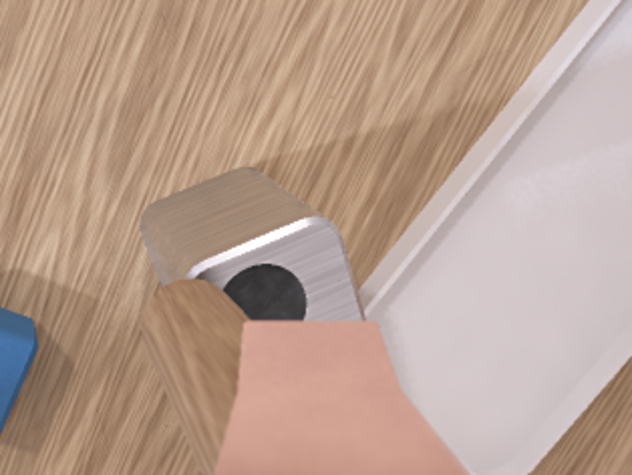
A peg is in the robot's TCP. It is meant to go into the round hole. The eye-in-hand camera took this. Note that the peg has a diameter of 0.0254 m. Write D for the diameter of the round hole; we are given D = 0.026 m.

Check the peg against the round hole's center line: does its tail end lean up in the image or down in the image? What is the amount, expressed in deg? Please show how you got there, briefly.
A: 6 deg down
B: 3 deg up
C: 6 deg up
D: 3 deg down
Tip at (188, 324)
50 mm back along its center line: (229, 384)
If it were straight, that would be at (238, 406)
The difference has a component of 22.4 px up in the image
At about 4.25 px/mm, that's 22.4 / 4.25 = 5.3 mm
Its tail end leans asin(5.3 / 50) = 6° that way, so its tip points down in the image
Answer: C
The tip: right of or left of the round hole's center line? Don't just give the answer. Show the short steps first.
Tip at (188, 324), round hole at (262, 309)
Gap along the axis ≈ 5.6 mm
Pushed straight in, it lands at (184, 317)
Its miss has a component of 78.2 px left
Scale that way ≈ 3.59 px/mm
Offset = 78.2 / 3.59 = 21.8 mm
Answer: Left
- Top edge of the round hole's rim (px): (262, 264)
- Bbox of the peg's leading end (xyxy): [148, 284, 228, 363]
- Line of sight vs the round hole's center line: 26 deg
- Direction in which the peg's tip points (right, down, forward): [-0.26, -0.30, 0.92]
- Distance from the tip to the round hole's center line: 21.8 mm
